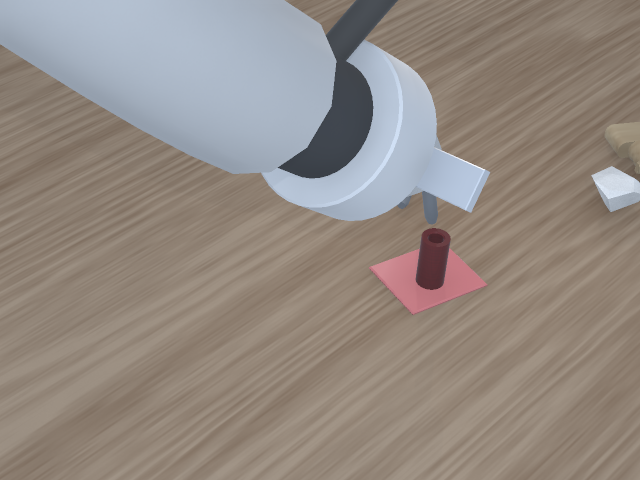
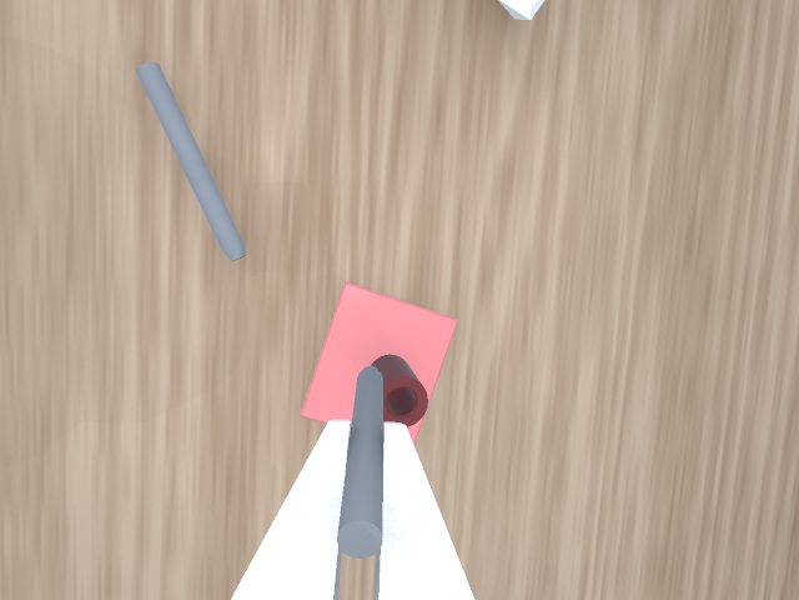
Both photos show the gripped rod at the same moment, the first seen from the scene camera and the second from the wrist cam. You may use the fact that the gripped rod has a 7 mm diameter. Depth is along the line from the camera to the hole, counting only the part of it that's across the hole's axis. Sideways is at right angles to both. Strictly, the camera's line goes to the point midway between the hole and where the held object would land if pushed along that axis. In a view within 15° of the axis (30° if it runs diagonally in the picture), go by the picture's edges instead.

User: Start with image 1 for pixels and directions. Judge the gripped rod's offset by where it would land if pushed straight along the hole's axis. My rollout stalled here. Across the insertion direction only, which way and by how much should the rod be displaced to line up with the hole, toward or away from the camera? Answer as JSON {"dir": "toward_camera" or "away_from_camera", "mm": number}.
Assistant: {"dir": "toward_camera", "mm": 11.9}

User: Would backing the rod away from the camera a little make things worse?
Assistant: Yes

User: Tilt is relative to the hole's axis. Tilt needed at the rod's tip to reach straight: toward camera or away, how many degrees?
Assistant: Toward, 5°

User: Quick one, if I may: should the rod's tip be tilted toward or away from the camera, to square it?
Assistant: Toward

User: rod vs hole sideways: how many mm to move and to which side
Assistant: 3.3 mm, right

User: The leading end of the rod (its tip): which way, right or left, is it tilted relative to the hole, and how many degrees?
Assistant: Right, 10°

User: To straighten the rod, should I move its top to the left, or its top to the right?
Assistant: Top to the right

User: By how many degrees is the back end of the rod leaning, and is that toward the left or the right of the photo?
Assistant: 10°, toward the left.
